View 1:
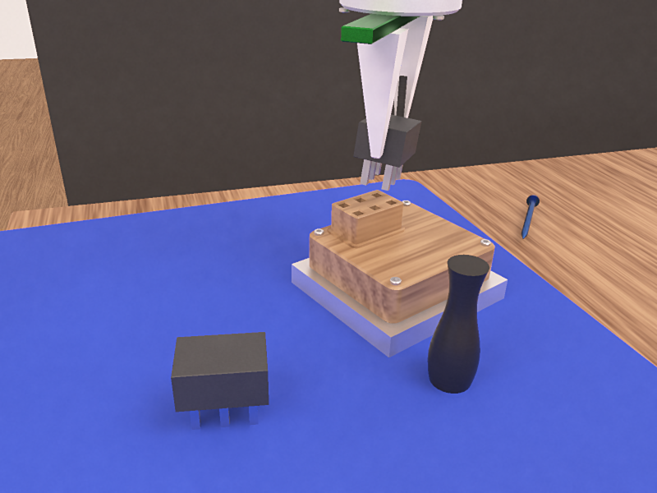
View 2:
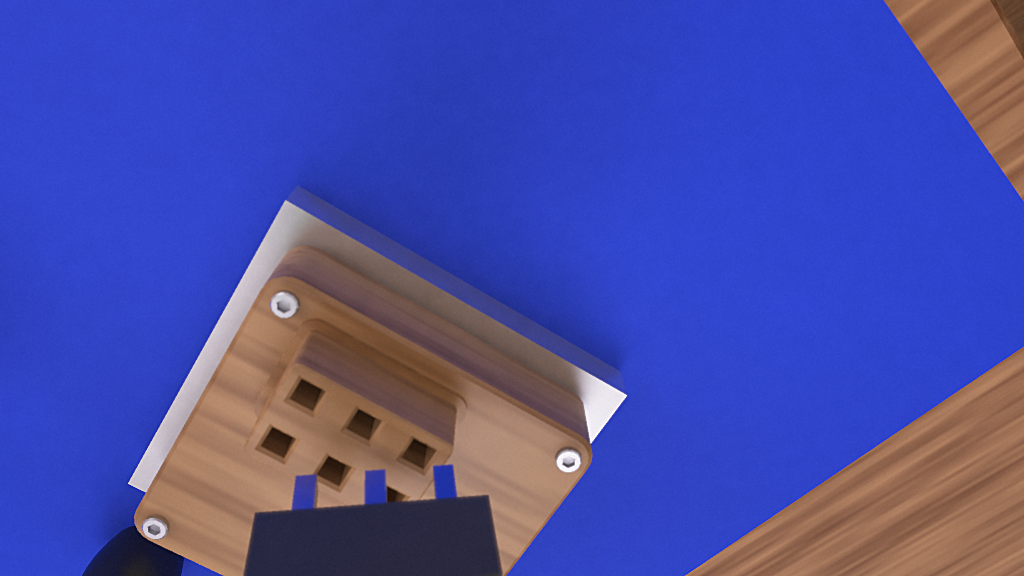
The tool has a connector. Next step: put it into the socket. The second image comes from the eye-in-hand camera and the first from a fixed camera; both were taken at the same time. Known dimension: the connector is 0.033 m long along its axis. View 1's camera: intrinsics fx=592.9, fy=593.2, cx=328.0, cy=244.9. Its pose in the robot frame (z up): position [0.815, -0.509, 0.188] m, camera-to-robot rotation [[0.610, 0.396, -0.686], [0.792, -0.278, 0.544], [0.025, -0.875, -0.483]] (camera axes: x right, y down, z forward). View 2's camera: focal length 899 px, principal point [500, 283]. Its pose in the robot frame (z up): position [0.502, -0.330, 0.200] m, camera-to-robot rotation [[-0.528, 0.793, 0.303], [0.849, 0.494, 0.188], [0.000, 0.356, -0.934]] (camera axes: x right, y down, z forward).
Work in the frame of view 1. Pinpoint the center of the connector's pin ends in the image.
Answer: [380, 181]
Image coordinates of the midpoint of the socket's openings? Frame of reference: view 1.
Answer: [367, 203]
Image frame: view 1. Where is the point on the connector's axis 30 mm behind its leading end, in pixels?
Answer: [390, 127]
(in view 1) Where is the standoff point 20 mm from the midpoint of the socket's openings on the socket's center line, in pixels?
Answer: [370, 169]
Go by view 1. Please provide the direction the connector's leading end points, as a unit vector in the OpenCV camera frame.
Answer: [-0.14, 0.91, 0.40]
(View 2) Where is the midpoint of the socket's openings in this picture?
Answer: [348, 450]
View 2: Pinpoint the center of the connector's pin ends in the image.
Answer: [377, 505]
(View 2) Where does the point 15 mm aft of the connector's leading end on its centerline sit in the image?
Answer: [377, 563]
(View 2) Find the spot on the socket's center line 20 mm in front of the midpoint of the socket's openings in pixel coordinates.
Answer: [329, 512]
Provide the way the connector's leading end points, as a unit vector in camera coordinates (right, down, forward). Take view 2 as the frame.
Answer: [-0.12, -0.42, 0.90]
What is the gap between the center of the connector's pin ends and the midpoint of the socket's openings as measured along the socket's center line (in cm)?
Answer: 1.1 cm
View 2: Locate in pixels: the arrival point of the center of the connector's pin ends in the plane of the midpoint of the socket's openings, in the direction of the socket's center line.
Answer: [385, 470]
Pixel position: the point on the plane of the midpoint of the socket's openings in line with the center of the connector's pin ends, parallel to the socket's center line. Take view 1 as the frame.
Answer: [379, 199]
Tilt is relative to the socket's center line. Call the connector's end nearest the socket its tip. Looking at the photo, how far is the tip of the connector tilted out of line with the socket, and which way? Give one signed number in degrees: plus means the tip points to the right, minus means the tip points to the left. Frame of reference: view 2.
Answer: -8.1°
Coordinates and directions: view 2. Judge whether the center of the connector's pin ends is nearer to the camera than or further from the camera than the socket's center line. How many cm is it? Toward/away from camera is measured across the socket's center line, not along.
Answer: further, 0.3 cm
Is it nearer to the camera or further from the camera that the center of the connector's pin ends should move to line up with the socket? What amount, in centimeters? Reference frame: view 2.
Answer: nearer, 0.3 cm
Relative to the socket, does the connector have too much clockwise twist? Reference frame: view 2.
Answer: No.
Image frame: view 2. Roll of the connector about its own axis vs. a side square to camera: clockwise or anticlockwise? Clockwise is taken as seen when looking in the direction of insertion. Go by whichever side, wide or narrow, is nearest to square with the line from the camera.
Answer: anticlockwise
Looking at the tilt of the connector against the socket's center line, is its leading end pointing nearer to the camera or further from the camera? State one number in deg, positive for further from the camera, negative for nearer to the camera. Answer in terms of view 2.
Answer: -2.3
